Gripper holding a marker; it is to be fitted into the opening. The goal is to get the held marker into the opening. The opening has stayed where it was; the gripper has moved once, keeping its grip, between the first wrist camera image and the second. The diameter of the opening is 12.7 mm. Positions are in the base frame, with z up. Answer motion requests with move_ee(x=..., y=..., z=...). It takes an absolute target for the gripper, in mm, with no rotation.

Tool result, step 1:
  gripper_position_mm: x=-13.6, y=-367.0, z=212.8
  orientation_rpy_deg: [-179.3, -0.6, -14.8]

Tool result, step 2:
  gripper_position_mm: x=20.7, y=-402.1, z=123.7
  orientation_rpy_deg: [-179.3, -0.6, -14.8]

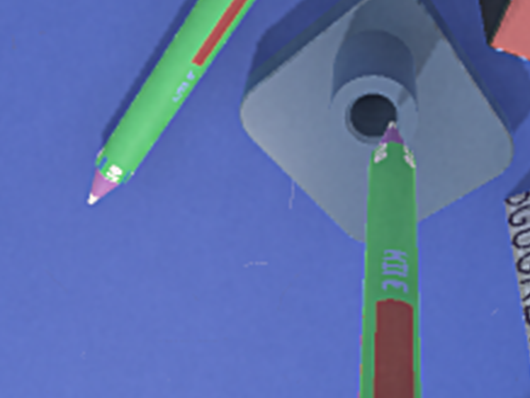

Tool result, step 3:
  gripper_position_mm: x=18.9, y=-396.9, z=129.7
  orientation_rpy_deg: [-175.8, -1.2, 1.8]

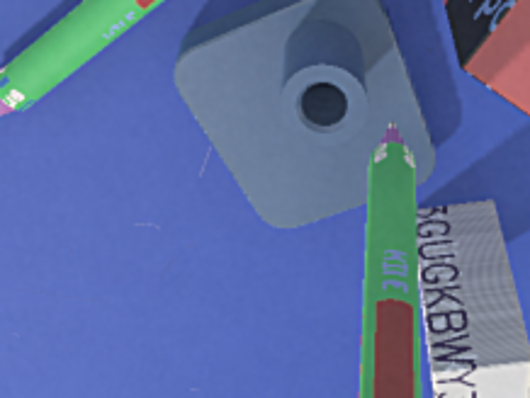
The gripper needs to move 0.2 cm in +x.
move_ee(x=20.9, y=-396.9, z=129.7)

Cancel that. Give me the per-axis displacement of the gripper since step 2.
x=-1.8, y=5.2, z=6.0

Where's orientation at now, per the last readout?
[-175.8, -1.2, 1.8]
